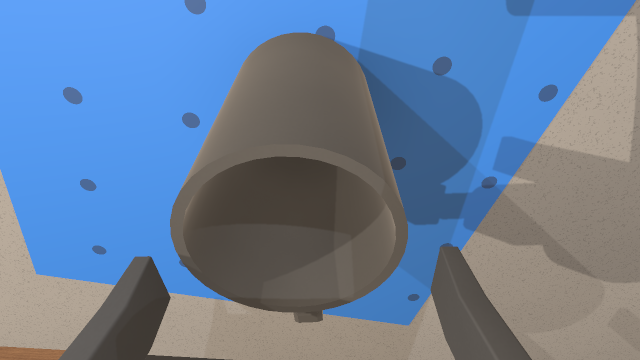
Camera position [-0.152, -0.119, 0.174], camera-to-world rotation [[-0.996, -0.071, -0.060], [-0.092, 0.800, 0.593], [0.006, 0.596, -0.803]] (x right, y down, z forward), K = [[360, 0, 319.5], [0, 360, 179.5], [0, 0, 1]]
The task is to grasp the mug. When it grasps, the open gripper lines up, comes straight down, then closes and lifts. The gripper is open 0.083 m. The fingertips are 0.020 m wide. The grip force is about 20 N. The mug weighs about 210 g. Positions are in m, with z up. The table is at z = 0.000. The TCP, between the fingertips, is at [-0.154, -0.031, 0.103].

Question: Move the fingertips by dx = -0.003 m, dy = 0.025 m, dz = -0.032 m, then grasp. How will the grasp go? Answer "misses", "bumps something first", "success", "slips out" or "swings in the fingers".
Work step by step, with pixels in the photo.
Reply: Open fingertips: [204, 253] and [403, 246]
Their height above the table: 0.071 m
Way in: clear.
The fingers overlap it by 0.029 m from their tips.
Width at the pads: 0.046 m
Once gripped, the pads press on it head-on.
Weight: about 210 g
Center of mass: [299, 159], 0.025 m horizontally from the middle of where it's gripped
The pads can hold that.
Answer: success

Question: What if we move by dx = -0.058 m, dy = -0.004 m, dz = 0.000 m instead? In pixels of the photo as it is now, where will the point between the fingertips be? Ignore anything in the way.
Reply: [486, 276]

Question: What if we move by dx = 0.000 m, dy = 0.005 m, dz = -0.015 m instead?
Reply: [298, 248]

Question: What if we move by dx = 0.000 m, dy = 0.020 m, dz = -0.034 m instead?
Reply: [298, 238]

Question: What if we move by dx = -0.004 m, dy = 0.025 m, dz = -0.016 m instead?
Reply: [304, 283]

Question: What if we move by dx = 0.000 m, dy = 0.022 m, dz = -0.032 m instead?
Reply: [296, 246]

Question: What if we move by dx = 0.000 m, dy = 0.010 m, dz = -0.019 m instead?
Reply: [298, 250]

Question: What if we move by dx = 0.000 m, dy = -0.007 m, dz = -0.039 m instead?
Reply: [302, 180]
